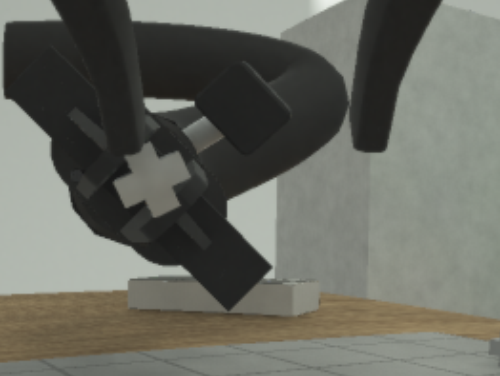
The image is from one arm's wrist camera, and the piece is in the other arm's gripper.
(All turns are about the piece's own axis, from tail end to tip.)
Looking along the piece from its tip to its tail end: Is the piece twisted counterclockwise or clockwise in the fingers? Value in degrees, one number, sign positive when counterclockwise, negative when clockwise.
-20
